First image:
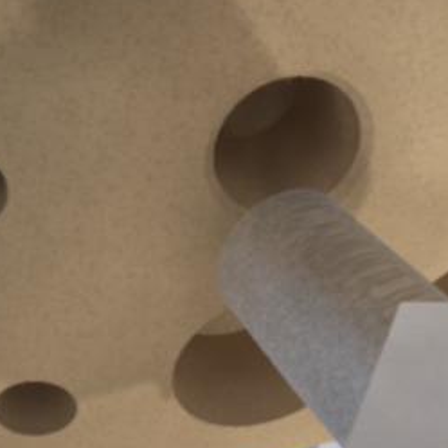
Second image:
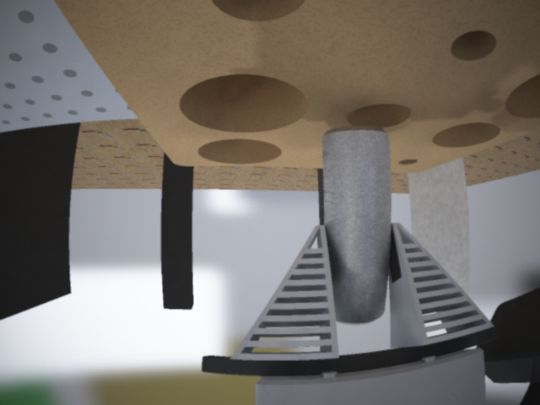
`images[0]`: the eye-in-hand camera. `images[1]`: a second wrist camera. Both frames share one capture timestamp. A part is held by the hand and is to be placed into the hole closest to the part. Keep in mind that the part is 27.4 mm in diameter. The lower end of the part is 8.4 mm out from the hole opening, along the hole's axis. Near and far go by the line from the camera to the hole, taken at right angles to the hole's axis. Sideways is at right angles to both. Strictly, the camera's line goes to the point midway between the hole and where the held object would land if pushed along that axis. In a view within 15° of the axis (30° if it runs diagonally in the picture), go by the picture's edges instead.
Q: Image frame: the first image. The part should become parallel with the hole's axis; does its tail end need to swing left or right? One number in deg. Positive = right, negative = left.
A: -11
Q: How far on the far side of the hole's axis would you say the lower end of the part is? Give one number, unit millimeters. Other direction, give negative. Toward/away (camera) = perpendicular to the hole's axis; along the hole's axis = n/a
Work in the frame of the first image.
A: 10.9
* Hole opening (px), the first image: [293, 153]
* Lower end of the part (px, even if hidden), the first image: [277, 249]
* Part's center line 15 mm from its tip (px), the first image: [321, 294]
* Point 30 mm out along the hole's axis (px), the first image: [361, 250]
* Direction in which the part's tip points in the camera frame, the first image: [-0.58, -0.54, 0.61]
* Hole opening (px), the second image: [379, 120]
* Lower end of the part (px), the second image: [355, 131]
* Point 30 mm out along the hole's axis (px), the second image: [386, 186]
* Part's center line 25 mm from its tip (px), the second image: [357, 193]
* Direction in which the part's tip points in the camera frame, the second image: [-0.04, -1.00, -0.08]
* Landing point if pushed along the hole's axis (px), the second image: [352, 112]
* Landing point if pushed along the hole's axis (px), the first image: [264, 223]
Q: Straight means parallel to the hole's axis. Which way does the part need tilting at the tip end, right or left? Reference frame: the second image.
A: Left
